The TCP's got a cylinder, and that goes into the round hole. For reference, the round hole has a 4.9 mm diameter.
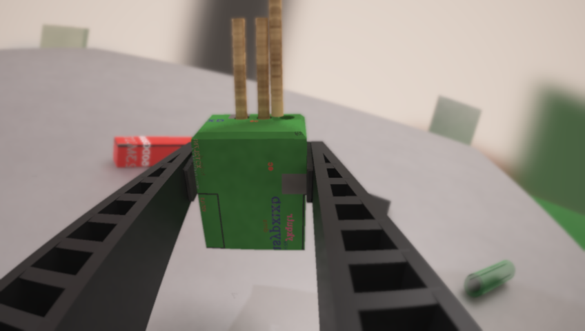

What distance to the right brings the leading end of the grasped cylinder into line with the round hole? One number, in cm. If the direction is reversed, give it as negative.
0.3

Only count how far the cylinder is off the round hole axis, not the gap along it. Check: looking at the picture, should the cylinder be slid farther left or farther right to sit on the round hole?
Farther right
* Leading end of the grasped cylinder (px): (277, 115)
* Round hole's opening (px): (286, 117)
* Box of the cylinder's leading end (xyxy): [271, 114, 283, 116]
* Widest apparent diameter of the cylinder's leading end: 12 px
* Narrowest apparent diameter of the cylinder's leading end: 3 px
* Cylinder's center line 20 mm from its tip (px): (276, 53)
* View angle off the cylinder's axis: 78 degrees
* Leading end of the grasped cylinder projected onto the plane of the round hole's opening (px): (277, 119)
